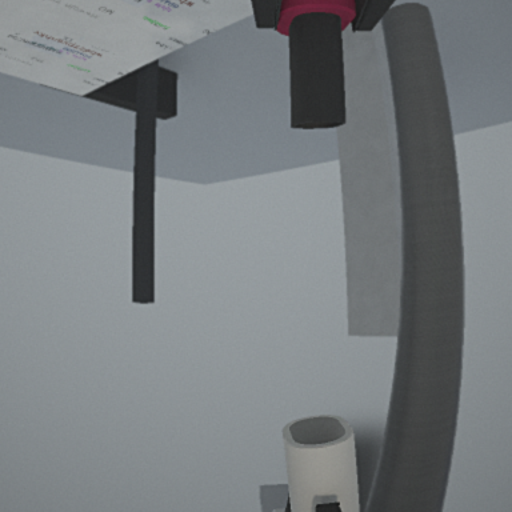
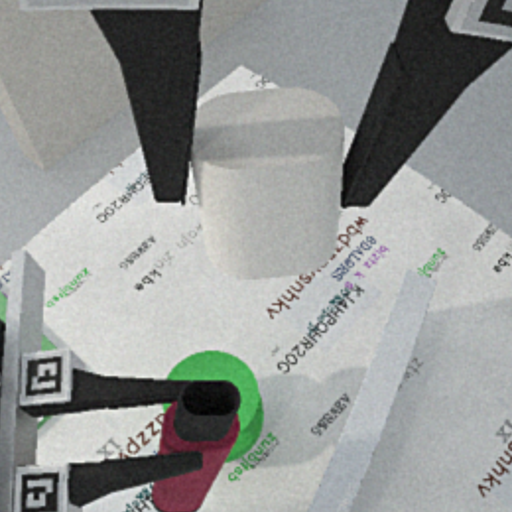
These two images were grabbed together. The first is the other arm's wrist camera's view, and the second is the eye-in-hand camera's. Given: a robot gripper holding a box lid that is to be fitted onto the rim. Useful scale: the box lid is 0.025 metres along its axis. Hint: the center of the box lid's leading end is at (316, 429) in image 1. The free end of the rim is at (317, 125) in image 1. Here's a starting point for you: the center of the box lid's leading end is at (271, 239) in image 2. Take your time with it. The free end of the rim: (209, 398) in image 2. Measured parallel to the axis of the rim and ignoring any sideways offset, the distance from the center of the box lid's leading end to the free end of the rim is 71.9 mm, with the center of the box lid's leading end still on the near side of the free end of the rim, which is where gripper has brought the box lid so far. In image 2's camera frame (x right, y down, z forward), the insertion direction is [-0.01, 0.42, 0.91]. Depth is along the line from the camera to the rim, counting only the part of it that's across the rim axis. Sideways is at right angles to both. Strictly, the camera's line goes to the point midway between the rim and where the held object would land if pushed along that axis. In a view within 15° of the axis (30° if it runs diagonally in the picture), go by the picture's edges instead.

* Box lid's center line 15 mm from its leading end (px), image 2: (267, 175)
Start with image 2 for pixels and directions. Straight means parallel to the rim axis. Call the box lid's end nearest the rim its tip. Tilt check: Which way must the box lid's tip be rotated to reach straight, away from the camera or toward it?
The tip must be rotated 2.1° away from the camera.
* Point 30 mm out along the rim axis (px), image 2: (224, 352)
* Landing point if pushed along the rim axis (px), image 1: (323, 126)
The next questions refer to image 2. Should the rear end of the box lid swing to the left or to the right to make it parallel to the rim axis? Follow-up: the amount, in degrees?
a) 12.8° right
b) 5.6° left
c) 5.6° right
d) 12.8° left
a
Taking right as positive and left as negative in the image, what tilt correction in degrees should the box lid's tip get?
-12.8°
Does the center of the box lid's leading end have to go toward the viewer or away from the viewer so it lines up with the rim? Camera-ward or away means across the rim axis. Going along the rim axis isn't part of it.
Toward
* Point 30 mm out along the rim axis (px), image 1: (317, 267)
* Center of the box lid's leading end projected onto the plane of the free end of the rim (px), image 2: (219, 391)
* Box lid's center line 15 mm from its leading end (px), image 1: (321, 481)
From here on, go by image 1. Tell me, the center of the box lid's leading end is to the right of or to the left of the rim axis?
Right
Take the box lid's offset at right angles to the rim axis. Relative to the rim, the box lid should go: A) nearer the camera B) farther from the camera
A
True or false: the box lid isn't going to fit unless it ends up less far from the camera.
True
